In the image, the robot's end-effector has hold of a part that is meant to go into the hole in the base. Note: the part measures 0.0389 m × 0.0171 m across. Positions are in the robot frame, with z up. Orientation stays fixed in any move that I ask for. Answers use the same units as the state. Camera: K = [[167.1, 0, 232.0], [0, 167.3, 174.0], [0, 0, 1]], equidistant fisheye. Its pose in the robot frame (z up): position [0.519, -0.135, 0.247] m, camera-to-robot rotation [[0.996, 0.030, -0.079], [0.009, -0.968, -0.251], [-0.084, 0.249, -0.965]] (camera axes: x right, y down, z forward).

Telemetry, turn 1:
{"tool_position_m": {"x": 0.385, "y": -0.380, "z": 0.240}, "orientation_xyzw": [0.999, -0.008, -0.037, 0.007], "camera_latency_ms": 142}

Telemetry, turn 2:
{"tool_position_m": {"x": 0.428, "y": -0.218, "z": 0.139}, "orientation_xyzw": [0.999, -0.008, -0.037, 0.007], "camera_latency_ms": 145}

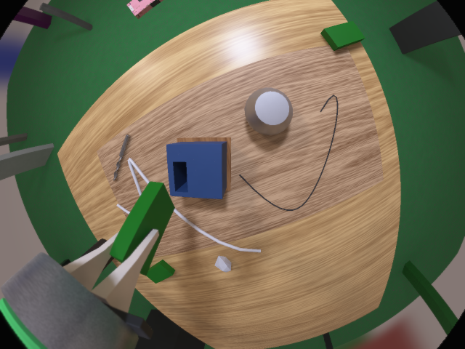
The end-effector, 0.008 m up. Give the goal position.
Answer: {"x": 0.428, "y": -0.218, "z": 0.147}
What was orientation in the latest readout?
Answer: [0.999, -0.008, -0.037, 0.007]
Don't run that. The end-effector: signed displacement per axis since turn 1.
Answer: {"x": 0.043, "y": 0.162, "z": -0.101}
